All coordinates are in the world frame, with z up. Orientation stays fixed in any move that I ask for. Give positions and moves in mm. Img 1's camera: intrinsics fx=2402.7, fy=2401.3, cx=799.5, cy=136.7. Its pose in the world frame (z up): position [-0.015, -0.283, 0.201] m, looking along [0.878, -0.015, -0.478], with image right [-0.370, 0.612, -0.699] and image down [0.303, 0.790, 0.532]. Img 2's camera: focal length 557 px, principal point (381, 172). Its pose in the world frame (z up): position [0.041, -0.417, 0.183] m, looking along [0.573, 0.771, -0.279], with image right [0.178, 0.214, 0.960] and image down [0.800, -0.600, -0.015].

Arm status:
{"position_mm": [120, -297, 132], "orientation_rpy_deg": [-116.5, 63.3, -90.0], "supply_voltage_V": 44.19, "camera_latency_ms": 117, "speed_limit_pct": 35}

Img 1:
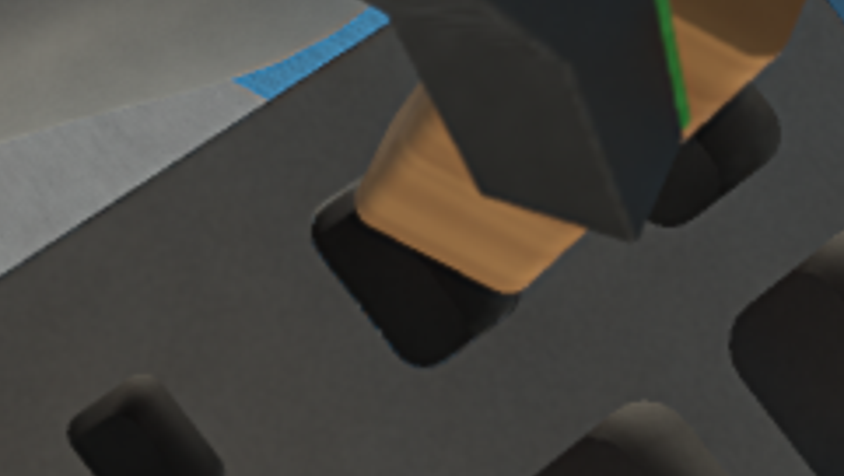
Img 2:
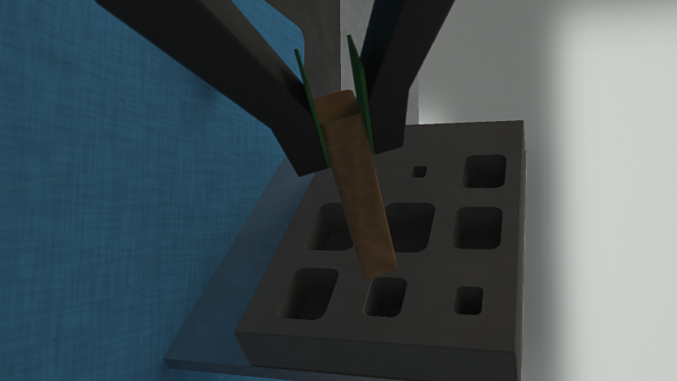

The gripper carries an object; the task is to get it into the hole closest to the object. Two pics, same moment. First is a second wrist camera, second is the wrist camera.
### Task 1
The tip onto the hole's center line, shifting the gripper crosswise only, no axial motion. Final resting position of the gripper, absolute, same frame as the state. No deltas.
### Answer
[120, -297, 132]
